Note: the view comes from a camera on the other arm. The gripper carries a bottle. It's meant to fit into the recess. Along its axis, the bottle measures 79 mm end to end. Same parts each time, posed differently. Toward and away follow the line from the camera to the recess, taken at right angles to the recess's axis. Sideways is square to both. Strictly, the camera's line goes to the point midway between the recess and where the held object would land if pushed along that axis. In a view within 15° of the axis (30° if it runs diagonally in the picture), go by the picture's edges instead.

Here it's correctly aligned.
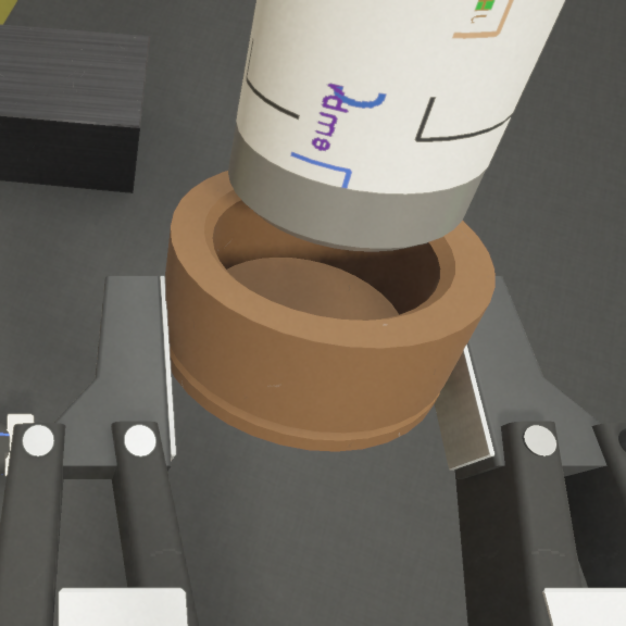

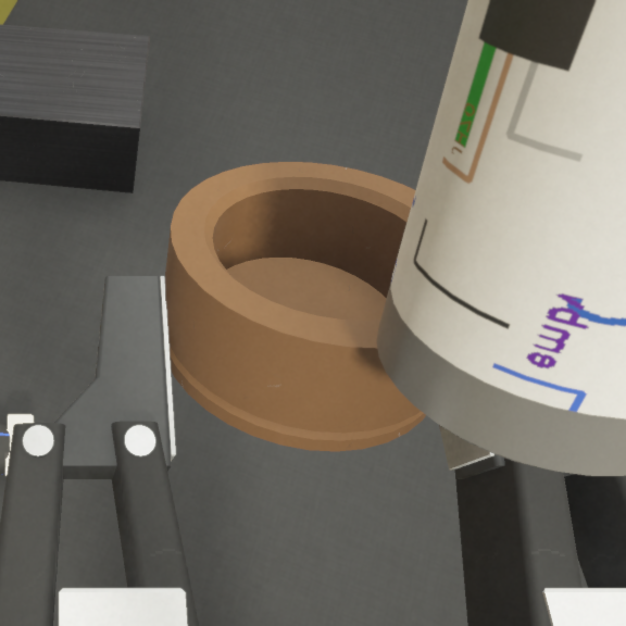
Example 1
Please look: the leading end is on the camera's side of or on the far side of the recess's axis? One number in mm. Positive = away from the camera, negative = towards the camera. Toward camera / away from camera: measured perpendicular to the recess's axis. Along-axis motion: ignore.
-17.6

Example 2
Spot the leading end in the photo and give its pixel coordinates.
[521, 376]

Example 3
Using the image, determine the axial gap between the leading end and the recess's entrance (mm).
1.9

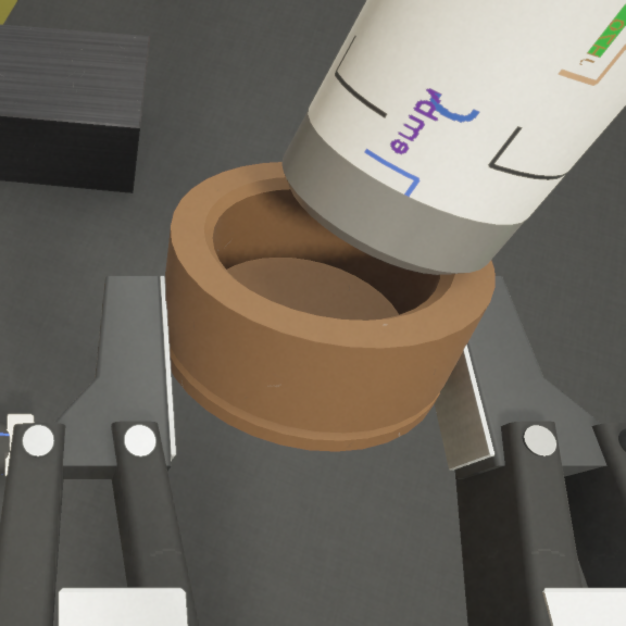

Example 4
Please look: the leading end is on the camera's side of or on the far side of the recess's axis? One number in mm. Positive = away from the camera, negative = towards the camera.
+4.0

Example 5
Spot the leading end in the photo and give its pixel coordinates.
[376, 213]

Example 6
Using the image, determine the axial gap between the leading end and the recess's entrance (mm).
4.1

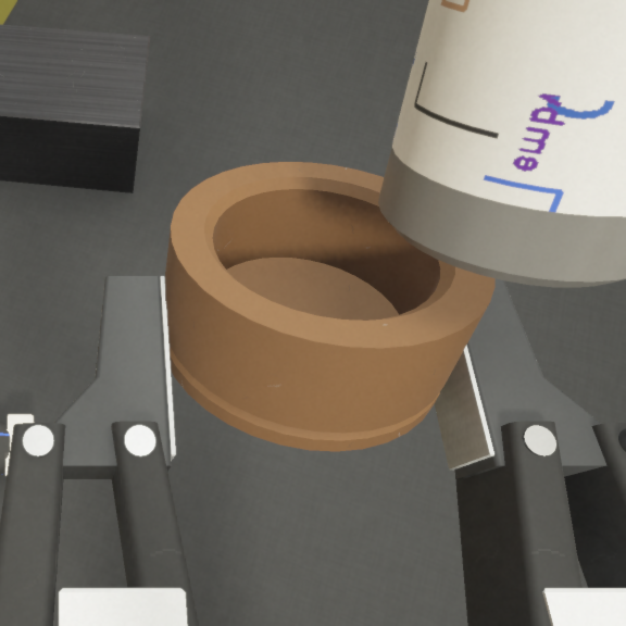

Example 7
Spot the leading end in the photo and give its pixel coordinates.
[505, 231]

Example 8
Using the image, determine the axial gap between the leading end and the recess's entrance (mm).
8.8

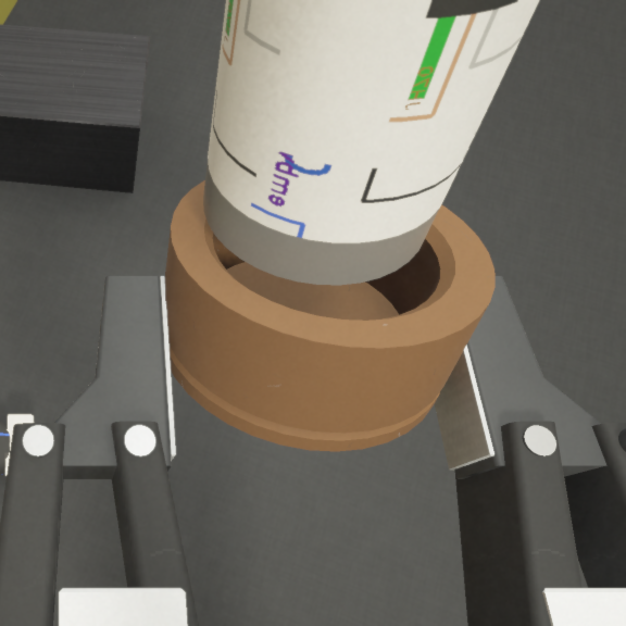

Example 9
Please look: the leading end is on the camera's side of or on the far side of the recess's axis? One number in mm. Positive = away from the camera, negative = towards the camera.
+1.3

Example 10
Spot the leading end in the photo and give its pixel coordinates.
[308, 215]

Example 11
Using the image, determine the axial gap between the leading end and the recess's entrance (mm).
2.7

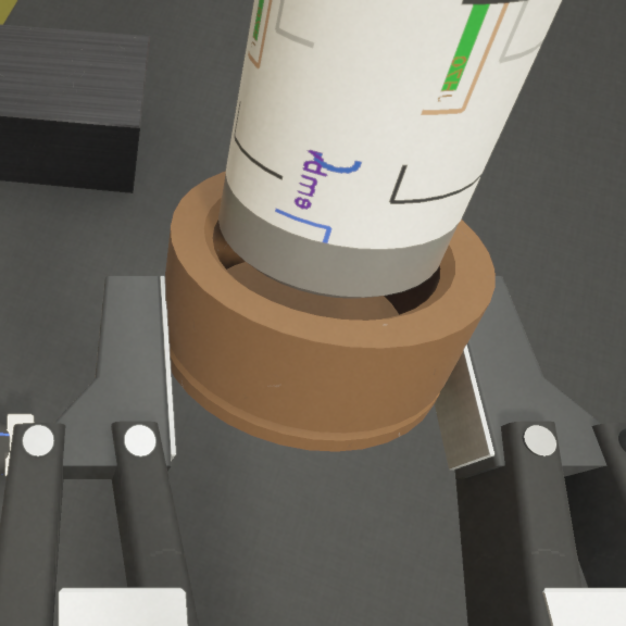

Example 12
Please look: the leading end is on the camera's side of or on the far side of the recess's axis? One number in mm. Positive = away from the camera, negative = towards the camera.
0.0

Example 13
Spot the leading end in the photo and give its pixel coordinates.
[323, 237]

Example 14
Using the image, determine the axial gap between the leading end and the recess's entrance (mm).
0.2

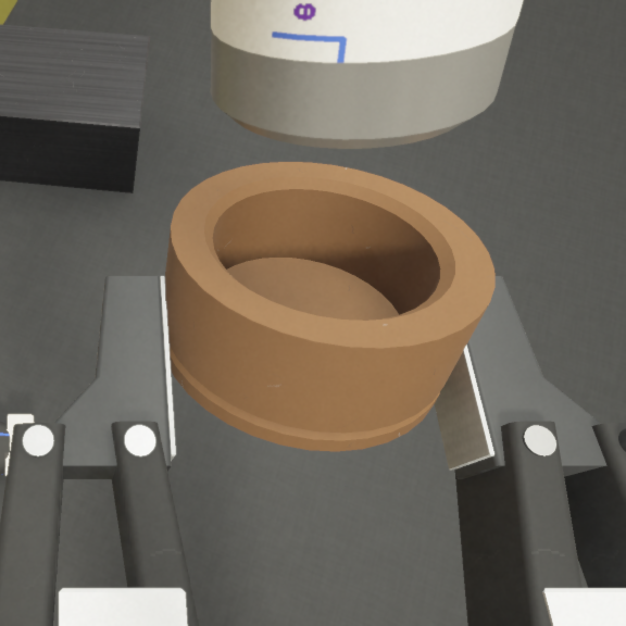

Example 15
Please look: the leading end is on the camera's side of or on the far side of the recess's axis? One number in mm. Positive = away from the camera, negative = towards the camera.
-5.6

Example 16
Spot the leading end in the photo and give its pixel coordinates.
[342, 99]

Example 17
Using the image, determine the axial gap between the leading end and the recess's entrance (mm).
24.5

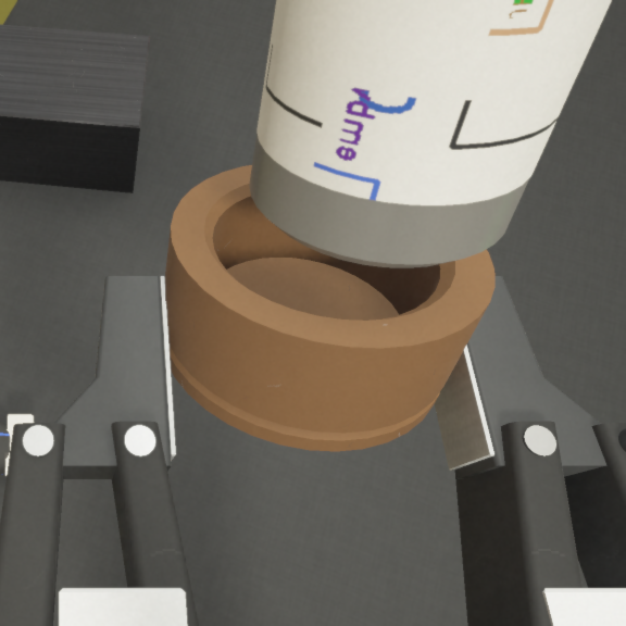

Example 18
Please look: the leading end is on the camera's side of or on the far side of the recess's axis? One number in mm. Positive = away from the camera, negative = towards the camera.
-4.9

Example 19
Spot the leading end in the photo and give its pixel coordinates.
[369, 205]

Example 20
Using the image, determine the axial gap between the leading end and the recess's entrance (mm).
10.2
